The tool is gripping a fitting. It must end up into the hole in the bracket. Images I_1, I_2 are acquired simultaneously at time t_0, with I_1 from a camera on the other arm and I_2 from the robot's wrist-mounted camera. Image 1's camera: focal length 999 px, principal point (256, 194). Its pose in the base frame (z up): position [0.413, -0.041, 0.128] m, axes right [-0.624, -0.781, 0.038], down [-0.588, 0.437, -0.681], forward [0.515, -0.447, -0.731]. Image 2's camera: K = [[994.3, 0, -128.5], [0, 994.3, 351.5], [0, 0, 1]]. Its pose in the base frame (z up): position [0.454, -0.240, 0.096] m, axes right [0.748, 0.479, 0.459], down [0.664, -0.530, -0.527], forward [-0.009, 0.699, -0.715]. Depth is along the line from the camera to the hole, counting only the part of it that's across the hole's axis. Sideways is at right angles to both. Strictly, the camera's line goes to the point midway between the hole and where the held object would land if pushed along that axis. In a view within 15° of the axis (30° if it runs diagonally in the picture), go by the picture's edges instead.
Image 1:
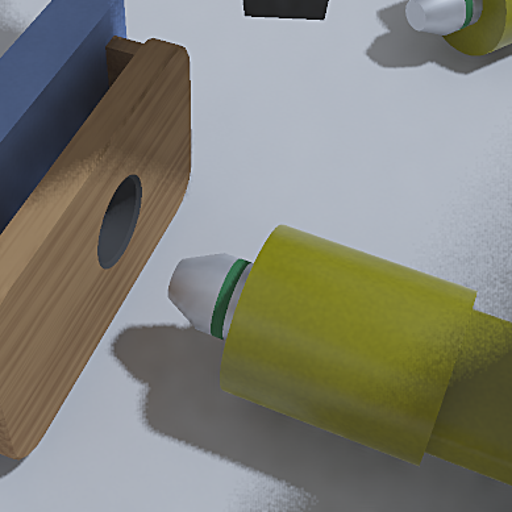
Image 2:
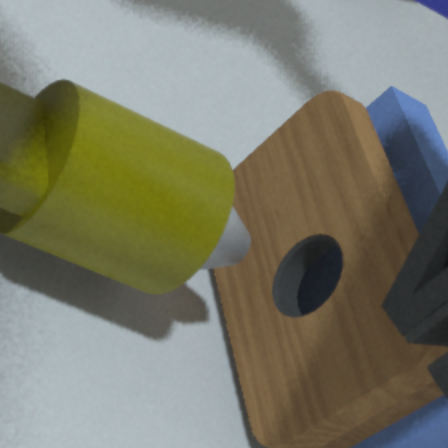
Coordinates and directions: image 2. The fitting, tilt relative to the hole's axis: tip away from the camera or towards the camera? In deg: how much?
towards, 2 degrees

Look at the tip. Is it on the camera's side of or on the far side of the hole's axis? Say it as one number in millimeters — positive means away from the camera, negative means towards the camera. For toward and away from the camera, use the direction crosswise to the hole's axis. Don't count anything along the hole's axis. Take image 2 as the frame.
5.2

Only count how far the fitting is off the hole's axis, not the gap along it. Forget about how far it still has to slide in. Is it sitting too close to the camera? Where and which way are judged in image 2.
No
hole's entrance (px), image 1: (120, 221)
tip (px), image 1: (176, 278)
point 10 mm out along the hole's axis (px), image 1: (184, 242)
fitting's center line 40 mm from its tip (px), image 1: (451, 378)
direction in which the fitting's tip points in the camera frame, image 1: [-0.93, -0.31, 0.22]
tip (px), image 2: (237, 247)
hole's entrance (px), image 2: (306, 275)
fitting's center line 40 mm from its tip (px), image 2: (28, 155)
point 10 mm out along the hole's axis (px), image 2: (259, 254)
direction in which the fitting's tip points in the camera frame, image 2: [0.90, 0.31, 0.32]
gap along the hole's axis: 10.5 mm
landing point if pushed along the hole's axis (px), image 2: (285, 269)
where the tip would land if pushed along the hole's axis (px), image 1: (109, 256)

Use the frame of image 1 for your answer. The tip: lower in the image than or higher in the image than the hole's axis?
lower
